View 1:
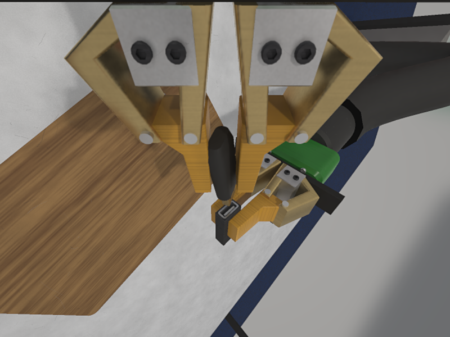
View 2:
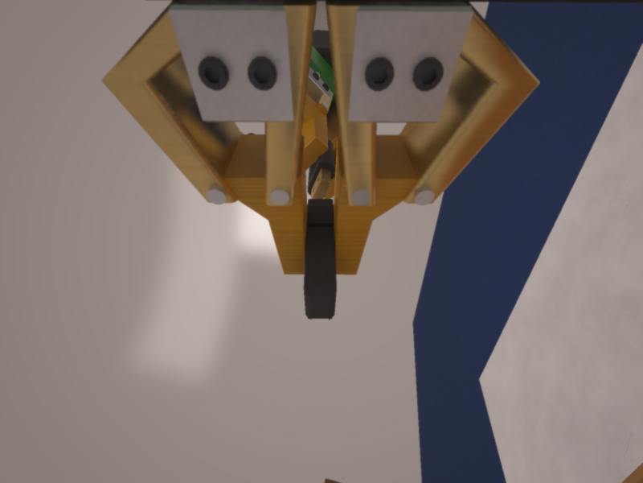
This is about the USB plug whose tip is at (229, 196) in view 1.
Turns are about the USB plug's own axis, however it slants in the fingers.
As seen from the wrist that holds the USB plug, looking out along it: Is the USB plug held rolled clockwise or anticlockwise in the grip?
clockwise
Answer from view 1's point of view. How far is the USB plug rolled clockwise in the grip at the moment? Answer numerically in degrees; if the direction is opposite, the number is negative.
20.7
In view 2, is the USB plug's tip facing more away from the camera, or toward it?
toward
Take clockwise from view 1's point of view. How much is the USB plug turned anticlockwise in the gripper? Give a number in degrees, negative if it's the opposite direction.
-20.7
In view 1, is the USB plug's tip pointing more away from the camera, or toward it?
away
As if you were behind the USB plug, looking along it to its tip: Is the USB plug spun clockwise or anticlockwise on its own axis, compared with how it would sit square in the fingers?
clockwise
